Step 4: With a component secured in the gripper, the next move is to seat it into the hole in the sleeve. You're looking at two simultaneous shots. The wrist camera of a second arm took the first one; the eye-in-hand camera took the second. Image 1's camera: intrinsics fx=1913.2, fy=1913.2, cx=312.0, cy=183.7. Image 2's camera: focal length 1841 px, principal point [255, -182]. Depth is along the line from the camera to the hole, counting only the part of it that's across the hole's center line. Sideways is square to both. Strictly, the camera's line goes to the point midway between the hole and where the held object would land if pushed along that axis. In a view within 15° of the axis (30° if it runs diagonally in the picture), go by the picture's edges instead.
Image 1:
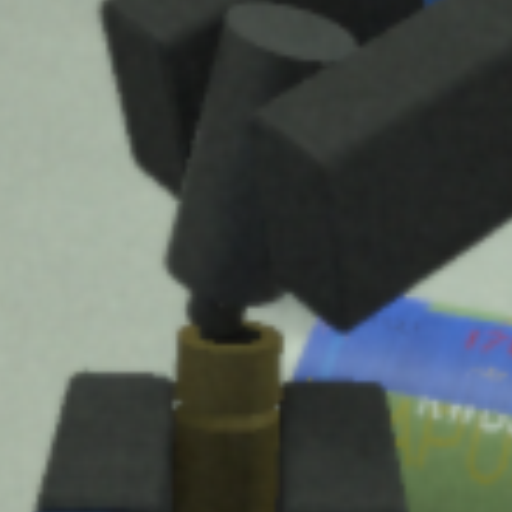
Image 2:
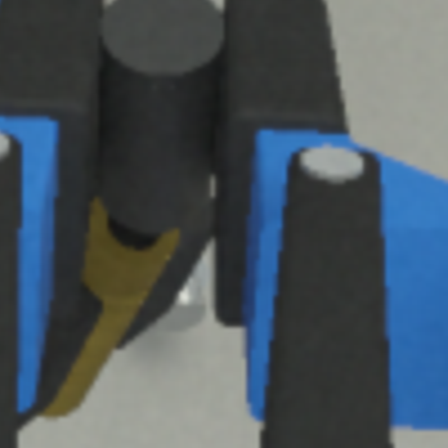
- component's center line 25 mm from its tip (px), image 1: [283, 64]
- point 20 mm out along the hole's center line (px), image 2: [203, 103]
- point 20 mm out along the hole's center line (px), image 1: [238, 111]
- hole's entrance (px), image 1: [230, 334]
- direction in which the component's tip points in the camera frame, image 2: [-0.07, 0.74, 0.67]
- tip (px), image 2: [152, 215]
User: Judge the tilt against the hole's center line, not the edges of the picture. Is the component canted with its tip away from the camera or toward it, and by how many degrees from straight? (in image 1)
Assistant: Tip away from the camera, 13°
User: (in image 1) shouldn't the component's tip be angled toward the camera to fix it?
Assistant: yes
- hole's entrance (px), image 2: [134, 225]
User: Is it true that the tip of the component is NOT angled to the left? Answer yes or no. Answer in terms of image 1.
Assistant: no
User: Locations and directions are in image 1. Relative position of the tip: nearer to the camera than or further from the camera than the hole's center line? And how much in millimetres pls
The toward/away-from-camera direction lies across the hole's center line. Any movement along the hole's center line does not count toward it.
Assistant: further, 0.6 mm
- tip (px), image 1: [213, 319]
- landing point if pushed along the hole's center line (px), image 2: [148, 222]
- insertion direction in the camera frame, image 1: [-0.05, 0.97, 0.24]
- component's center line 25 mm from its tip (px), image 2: [161, 48]
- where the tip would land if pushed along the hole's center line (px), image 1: [212, 332]
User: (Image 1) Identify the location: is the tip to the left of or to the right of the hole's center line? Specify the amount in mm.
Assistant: left, 1.5 mm
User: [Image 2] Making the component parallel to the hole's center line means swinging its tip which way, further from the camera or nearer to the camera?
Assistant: nearer
